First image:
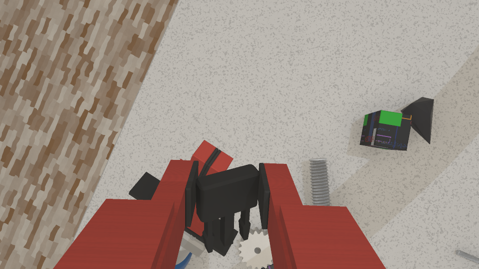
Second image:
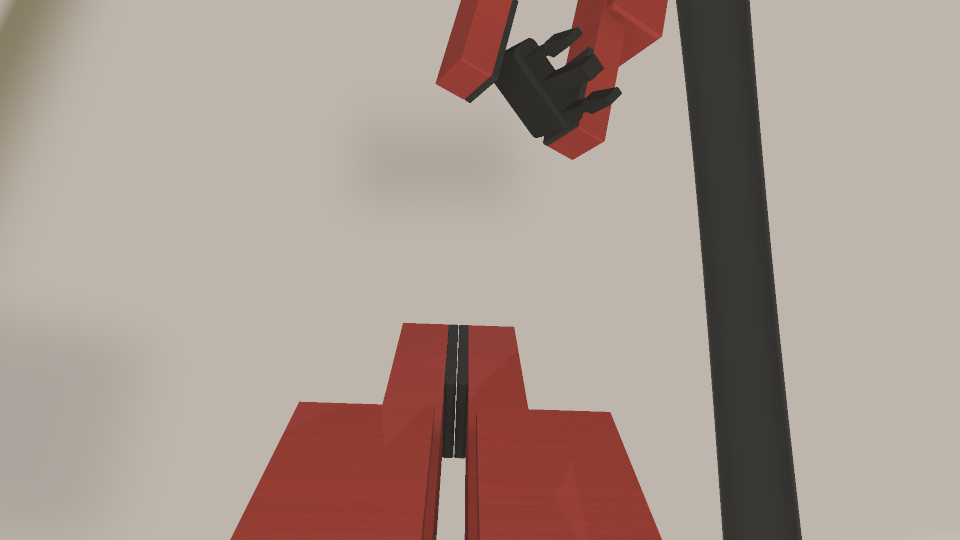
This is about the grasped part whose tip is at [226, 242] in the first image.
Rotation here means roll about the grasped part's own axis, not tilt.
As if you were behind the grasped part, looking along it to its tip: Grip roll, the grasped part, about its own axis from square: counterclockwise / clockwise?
counterclockwise
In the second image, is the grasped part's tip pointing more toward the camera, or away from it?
toward
